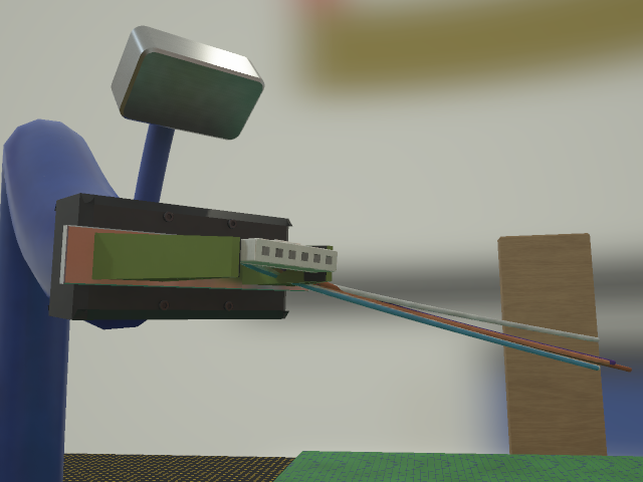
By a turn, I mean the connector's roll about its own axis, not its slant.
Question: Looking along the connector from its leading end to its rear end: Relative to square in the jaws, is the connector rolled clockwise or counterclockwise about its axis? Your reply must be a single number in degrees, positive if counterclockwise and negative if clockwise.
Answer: -3
